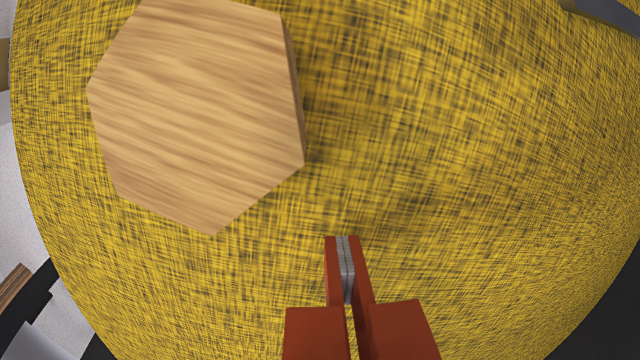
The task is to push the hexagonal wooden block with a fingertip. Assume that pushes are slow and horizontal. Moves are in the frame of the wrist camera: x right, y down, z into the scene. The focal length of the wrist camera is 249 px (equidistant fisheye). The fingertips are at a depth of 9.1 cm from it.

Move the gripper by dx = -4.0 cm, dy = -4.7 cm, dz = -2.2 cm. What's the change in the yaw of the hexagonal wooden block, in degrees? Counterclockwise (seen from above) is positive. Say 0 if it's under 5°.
0

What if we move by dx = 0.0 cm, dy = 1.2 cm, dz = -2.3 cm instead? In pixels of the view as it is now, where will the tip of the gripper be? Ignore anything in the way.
[344, 308]
